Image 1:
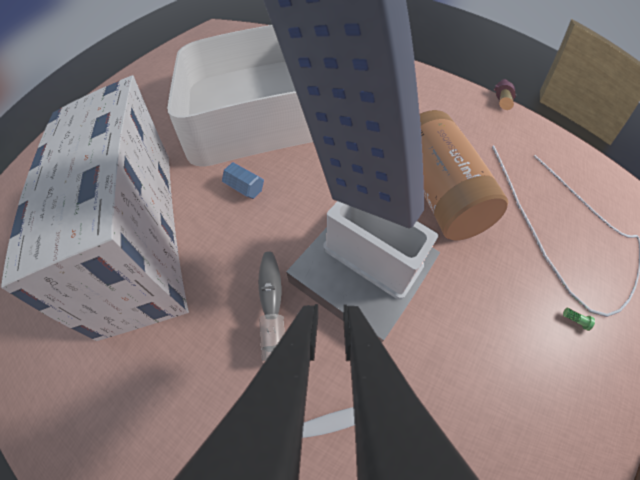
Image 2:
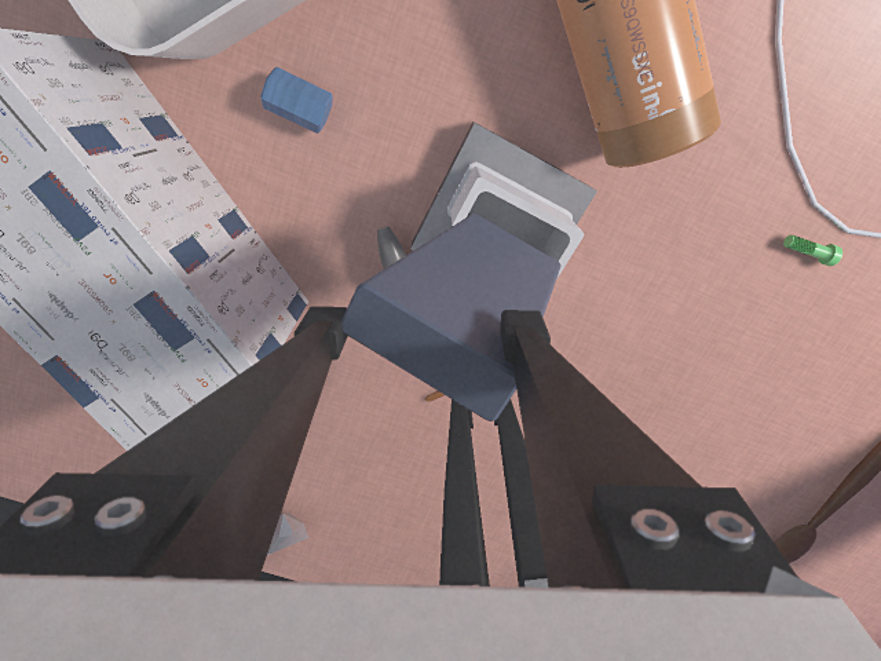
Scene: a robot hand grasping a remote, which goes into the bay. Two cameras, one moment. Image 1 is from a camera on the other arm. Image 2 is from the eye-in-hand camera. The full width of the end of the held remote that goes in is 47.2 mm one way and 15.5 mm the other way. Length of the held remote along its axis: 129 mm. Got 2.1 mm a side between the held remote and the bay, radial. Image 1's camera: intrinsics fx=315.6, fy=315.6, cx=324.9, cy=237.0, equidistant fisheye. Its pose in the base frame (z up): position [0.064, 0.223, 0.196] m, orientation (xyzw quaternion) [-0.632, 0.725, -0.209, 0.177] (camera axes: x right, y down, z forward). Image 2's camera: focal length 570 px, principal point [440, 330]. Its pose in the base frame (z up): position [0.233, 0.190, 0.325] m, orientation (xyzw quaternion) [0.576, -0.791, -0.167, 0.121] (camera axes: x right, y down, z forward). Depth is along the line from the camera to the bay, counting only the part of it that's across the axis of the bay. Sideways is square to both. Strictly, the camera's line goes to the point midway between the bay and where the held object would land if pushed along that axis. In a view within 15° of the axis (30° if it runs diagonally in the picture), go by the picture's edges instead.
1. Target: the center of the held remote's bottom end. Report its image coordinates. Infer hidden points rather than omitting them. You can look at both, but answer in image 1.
[376, 203]
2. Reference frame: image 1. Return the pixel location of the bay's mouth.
[383, 224]
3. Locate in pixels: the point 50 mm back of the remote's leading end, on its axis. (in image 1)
[358, 117]
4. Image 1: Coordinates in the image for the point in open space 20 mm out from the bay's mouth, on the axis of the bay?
[389, 202]
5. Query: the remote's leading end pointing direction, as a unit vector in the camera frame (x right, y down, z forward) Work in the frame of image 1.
[0.24, 0.61, 0.76]
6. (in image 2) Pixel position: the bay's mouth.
[518, 230]
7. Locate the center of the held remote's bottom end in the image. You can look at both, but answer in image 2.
[509, 252]
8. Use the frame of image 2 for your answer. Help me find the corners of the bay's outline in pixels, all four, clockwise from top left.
[482, 188], [573, 236], [552, 271], [462, 224]
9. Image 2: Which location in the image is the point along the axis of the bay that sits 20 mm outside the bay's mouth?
[523, 241]
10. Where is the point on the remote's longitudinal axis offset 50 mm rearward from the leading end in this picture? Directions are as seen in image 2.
[487, 278]
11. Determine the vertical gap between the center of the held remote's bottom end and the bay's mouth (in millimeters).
23 mm
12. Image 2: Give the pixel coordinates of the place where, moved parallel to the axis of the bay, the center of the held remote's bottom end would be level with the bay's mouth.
[504, 239]
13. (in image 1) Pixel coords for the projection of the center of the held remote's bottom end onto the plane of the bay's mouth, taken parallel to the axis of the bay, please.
[370, 228]
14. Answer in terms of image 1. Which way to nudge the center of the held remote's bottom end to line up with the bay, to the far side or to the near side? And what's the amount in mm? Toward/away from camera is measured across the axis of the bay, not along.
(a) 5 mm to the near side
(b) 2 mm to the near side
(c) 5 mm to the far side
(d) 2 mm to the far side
c
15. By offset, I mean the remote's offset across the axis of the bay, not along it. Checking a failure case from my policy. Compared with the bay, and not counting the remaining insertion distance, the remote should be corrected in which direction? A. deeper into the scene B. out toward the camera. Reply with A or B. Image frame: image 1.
A
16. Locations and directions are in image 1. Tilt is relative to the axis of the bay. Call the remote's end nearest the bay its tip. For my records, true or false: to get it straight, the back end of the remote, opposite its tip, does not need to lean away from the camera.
True
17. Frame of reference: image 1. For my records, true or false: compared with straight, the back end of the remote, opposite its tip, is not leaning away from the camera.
False
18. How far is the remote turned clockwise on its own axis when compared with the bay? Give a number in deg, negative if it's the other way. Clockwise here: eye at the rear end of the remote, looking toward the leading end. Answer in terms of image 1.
-0.5
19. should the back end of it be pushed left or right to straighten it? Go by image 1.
right
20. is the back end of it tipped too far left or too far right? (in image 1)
left
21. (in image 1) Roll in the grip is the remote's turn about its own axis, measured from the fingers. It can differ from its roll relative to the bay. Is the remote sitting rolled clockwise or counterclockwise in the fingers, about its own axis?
Clockwise
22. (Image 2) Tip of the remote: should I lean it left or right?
Left.
